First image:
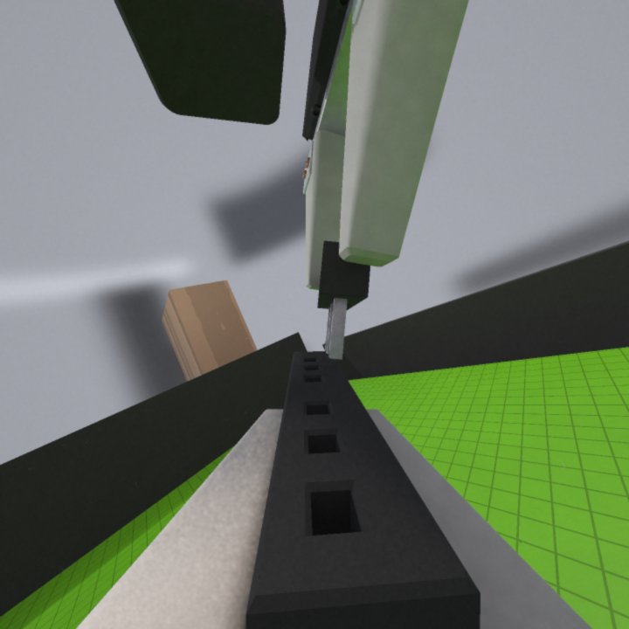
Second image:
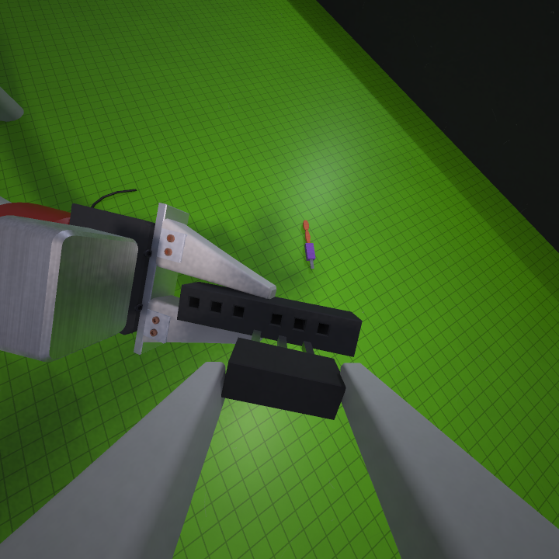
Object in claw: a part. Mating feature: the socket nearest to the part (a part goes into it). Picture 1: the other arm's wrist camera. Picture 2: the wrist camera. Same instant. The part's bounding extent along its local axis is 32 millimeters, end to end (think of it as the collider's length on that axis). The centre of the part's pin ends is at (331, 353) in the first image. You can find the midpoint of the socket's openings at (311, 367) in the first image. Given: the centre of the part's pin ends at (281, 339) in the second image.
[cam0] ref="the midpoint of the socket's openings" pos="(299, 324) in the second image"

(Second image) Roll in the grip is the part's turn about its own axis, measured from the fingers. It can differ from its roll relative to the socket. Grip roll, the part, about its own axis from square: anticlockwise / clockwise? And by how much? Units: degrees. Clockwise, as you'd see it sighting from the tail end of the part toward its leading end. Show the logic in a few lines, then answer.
Across its leading end, its midline runs from (252, 333) to (309, 345)
Square in the fingers, that would run from (252, 339) to (310, 339)
So it's rolled about 13° clockwise
Answer: clockwise, 13°
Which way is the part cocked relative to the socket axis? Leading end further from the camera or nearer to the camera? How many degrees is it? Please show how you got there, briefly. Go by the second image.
Leading end at (281, 339)
30 mm back along its center line: (283, 388)
If it were straight, that would be at (275, 377)
The difference has a component of 11.6 px further from the camera
At about 3.03 px/mm, that's 11.6 / 3.03 = 3.8 mm
Its tail end leans asin(3.8 / 30) = 7° that way, so its leading end points nearer to the camera
Answer: nearer, 7°
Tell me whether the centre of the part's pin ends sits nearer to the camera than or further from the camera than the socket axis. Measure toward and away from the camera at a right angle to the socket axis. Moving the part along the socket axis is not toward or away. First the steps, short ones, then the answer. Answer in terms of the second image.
The second image: leading end at (281, 339), socket at (299, 324)
The first image: leading end at (331, 353), socket at (311, 367)
Let g be the gap along the axis, d the offset away from the second image's camera, and s the offset to the right in the second image
s ≈ -8.3 mm
In the second image it looks 6.2 mm out along the axis: 0.31 g + 0.94 d + 0.13 s = 6.2
In the first image it looks 4.6 mm out along the axis: 0.96 g + 0.05 d + 0.27 s = 4.6
Solving: g = 6.8 mm, d = 5.5 mm
Answer: further
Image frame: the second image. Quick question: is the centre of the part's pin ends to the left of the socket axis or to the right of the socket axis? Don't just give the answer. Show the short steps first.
Leading end at (281, 339), socket at (299, 324)
Gap along the axis ≈ 6.9 mm
Pushed straight in, it lands at (282, 334)
Its miss has a component of 16.6 px to the left
Scale that way ≈ 1.99 px/mm
Offset = 16.6 / 1.99 = 8.3 mm
Answer: left
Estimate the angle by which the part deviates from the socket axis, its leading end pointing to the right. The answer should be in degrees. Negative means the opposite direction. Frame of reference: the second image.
-5
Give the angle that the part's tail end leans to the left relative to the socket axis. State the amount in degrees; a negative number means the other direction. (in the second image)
-5
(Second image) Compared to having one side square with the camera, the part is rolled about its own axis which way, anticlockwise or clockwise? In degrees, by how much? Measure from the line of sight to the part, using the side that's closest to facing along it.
clockwise, 16°
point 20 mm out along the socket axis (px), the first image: (311, 314)
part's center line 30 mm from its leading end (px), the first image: (339, 268)
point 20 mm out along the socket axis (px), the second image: (301, 340)
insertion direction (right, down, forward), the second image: [0.08, -0.08, 0.99]
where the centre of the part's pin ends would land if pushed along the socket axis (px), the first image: (331, 373)
